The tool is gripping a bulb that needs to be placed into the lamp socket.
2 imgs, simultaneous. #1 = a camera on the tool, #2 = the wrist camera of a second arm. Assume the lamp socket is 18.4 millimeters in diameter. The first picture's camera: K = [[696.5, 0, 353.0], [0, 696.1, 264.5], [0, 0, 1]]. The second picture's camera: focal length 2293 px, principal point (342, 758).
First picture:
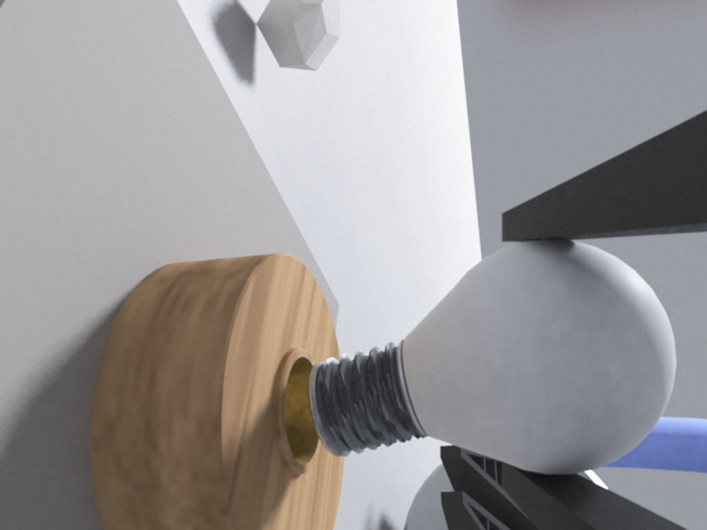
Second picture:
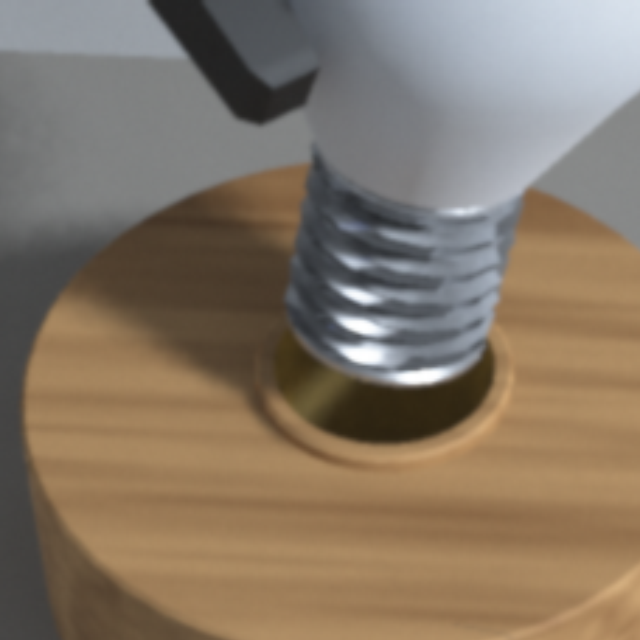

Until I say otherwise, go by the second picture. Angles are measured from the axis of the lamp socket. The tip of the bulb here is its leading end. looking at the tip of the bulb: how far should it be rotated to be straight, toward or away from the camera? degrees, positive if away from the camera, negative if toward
+7°
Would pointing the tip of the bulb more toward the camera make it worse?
Yes
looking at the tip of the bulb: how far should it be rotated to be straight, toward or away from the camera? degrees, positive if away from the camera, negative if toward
+7°
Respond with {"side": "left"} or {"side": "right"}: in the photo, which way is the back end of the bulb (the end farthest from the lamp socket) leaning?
{"side": "right"}
